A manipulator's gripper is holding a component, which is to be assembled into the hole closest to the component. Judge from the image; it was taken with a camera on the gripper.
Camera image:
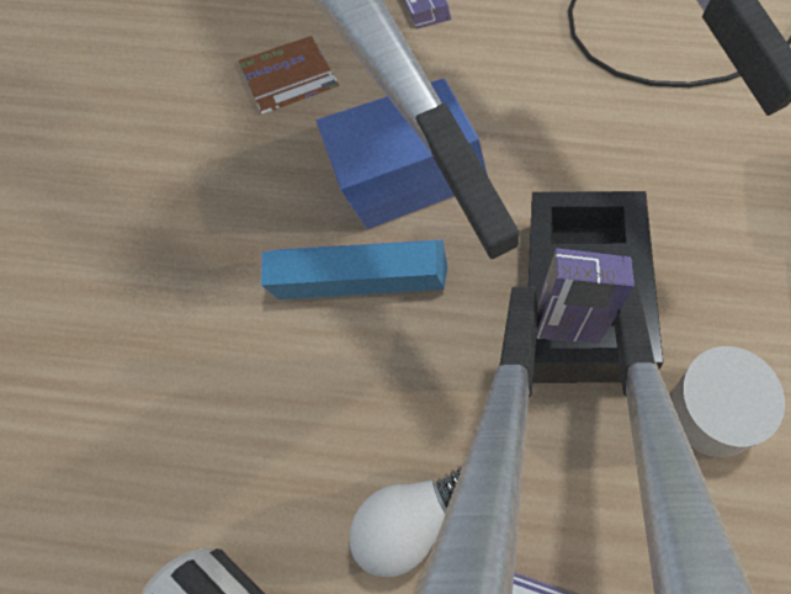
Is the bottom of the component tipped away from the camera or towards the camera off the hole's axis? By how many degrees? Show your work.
Bottom at [567, 327]
30 mm back along its center line: [590, 276]
If it were straight, that would be at [566, 285]
The difference has a component of 12.3 px away from the camera
At about 3.29 px/mm, that's 12.3 / 3.29 = 3.7 mm
Its top leans asin(3.7 / 30) = 7° that way, so its bottom points towards the camera
Answer: Towards, 7°

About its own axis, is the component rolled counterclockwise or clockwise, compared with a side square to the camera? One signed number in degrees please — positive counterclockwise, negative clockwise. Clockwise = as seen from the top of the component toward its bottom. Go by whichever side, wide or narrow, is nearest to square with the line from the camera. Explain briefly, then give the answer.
Across its bottom, its midline runs from [534, 325] to [598, 330]
Square to the camera, that would run from [537, 314] to [596, 341]
So it's rolled about 23° counterclockwise
Answer: 23

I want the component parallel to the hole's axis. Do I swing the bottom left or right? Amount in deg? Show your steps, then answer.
Bottom at [567, 327]
30 mm back along its center line: [590, 276]
If it were straight, that would be at [566, 285]
The difference has a component of 24.1 px right
At about 3.71 px/mm, that's 24.1 / 3.71 = 6.5 mm
Its top leans asin(6.5 / 30) = 13° that way, so its bottom points left
Answer: Right, 13°

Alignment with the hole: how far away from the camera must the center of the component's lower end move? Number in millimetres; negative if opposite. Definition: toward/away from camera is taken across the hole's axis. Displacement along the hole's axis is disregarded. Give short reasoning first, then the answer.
Bottom at [567, 327], hole at [591, 324]
Gap along the axis ≈ 9.8 mm
Pushed straight in, it lands at [567, 338]
Its miss has a component of 15.7 px towards the camera
Scale that way ≈ 2.74 px/mm
Offset = 15.7 / 2.74 = 5.7 mm
Answer: 5.7

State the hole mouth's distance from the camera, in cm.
16.8 cm

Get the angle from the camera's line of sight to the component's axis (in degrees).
31°

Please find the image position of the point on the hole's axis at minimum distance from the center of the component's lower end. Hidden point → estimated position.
[592, 312]
